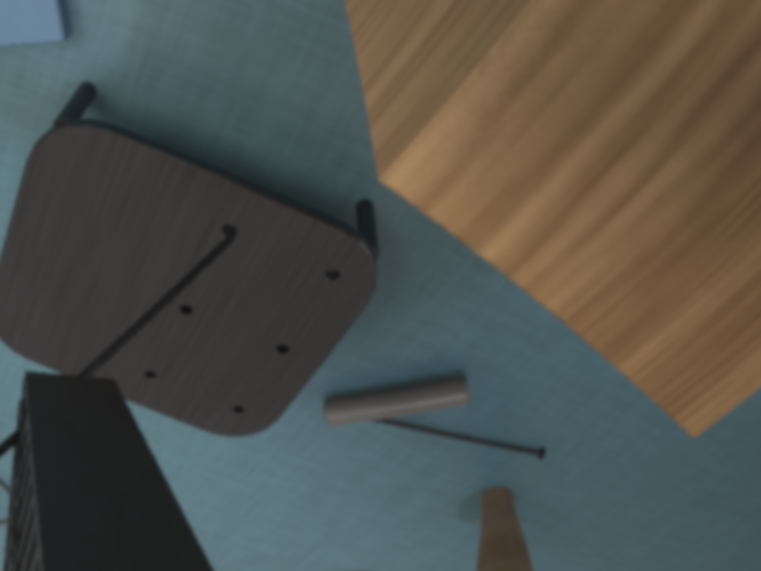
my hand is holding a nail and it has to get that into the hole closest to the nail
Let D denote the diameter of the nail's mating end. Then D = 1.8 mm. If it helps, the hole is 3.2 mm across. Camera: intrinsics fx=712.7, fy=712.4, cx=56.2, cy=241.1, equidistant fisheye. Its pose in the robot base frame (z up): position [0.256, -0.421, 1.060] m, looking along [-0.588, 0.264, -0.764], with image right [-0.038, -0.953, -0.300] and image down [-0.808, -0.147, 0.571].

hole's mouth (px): [228, 231]
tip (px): [237, 231]
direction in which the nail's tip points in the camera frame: [0.69, -0.53, 0.49]
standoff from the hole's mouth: 10.3 mm
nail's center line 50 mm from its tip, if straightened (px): [203, 408]
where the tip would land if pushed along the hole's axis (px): [241, 205]

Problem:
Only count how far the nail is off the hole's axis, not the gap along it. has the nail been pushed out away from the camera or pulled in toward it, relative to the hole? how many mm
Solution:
pulled in toward the camera, 7.5 mm

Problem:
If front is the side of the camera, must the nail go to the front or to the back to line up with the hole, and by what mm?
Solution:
To the back, 7.5 mm.

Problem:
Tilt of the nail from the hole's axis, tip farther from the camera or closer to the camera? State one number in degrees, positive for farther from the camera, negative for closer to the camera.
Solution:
-9

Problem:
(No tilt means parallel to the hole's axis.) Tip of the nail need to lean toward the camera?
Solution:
No

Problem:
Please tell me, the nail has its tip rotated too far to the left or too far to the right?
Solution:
Too far to the right.

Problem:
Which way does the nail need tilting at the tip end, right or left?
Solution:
Left

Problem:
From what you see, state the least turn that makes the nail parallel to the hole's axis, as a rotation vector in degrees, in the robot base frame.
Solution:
[27, 7, 0]

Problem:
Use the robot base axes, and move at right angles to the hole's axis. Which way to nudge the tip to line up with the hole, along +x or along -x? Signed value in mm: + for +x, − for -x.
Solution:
-7.4

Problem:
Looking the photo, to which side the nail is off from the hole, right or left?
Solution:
Right

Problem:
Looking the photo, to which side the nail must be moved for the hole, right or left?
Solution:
Left

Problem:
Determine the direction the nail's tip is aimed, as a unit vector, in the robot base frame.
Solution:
[0.12, -0.45, -0.88]

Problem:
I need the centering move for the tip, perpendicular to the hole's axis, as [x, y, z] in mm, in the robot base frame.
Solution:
[-7.4, 2.2, 0.0]
